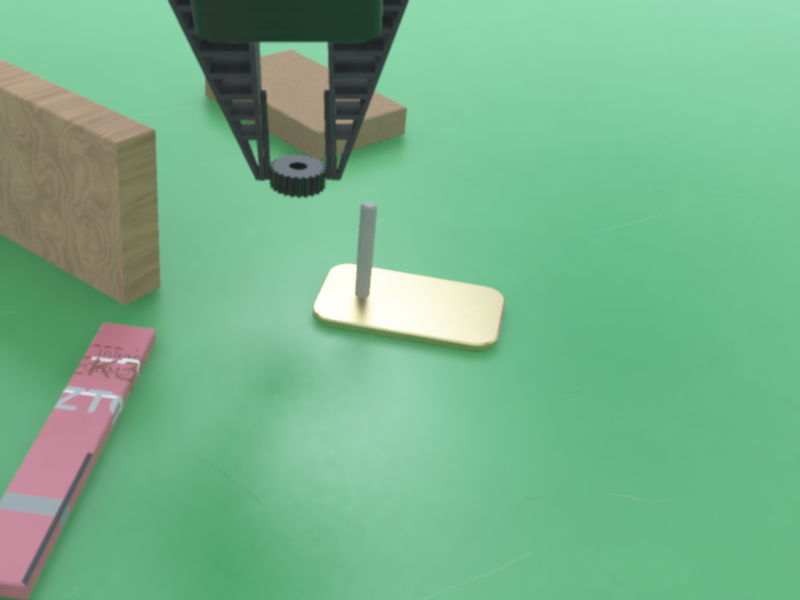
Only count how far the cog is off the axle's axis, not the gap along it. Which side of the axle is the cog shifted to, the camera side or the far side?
The far side, 10 mm.
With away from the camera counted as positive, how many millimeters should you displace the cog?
-10 mm
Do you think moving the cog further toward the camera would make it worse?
No
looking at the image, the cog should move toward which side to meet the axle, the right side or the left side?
the right side
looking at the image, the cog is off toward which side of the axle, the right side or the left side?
the left side
